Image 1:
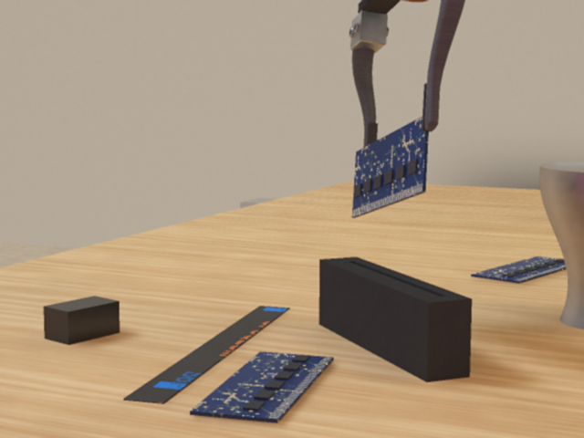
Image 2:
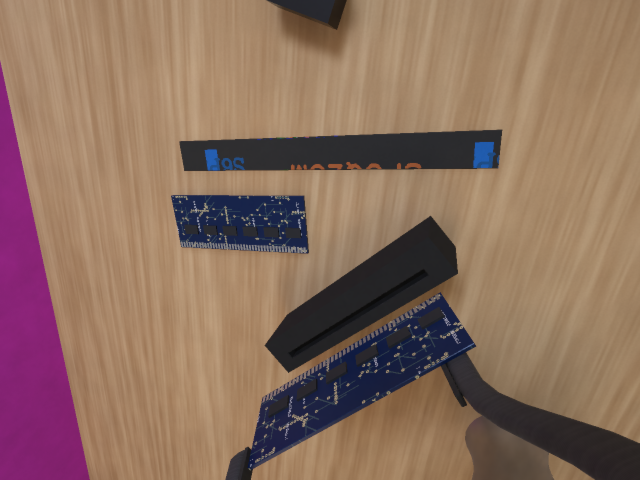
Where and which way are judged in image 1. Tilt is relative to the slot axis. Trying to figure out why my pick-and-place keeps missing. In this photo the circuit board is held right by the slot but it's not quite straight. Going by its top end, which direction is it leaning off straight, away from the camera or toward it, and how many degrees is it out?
Away from the camera, 17°

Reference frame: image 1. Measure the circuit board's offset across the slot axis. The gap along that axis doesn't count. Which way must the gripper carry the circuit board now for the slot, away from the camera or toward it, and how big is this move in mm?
Toward the camera, 7 mm.

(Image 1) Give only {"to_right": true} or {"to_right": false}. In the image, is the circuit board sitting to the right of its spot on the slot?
{"to_right": false}

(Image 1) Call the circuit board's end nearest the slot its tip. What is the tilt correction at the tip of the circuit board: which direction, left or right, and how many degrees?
Right, 2°

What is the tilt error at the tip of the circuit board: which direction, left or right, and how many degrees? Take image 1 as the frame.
Left, 2°
